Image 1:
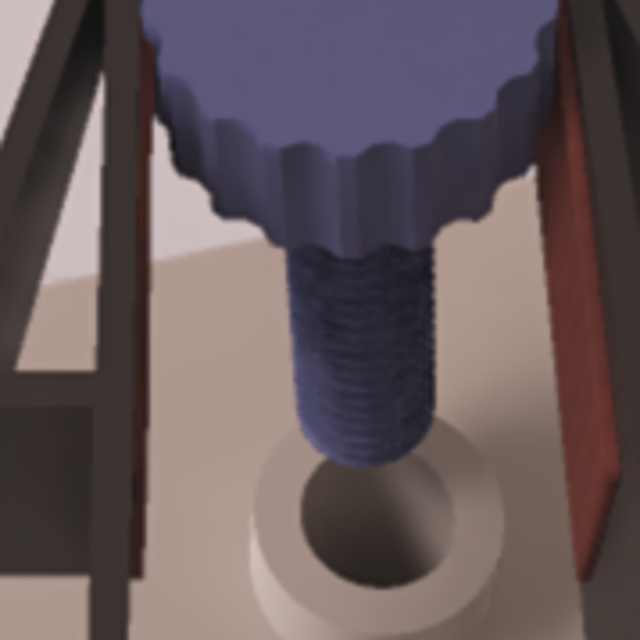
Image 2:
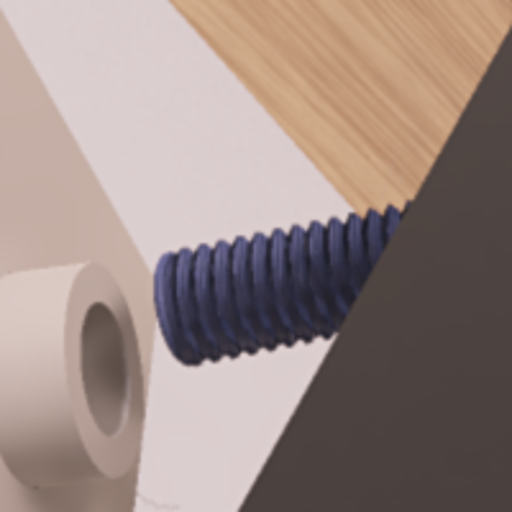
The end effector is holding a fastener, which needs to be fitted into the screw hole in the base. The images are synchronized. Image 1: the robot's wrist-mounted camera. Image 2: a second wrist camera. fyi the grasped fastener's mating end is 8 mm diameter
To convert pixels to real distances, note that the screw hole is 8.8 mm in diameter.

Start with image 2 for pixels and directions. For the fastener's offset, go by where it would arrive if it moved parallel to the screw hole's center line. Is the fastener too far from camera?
Yes
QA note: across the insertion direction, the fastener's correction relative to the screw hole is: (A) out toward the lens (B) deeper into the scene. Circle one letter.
A
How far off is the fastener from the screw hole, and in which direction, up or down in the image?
3.2 mm up
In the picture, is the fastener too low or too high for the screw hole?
It's too high in the picture.
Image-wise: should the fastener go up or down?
Down
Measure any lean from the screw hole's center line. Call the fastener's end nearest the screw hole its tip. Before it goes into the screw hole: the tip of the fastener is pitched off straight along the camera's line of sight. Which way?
Away from the lens
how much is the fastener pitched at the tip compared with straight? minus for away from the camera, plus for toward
-3°
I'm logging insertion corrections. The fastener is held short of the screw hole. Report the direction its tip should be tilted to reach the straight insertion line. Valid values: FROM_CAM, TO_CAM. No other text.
TO_CAM
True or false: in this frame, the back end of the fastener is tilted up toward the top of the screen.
True
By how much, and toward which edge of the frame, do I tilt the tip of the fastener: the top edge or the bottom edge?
4° toward the top edge
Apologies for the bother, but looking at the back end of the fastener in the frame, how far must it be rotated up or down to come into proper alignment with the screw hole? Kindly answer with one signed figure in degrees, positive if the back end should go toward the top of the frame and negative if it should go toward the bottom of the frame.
-4°
